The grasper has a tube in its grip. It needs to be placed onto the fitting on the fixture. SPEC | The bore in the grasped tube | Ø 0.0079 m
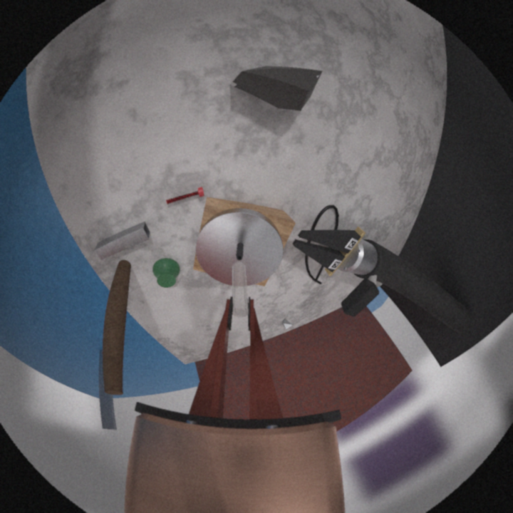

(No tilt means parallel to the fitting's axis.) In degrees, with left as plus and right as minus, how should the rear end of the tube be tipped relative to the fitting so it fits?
+3.8°
